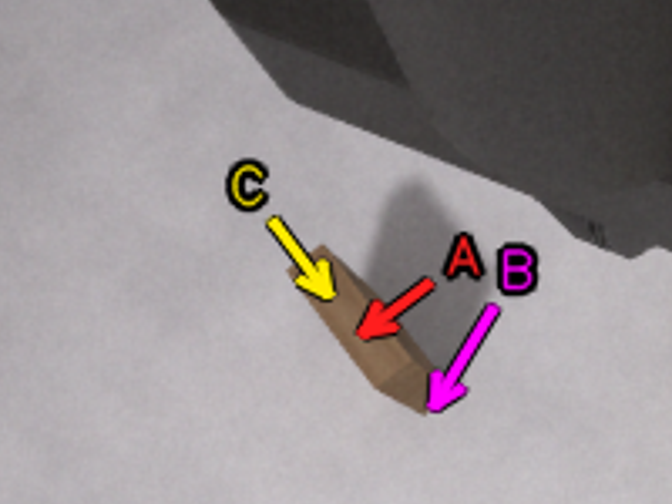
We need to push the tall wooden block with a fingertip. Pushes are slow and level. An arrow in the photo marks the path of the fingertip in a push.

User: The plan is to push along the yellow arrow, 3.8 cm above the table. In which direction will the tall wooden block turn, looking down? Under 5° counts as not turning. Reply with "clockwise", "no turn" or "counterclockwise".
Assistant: no turn
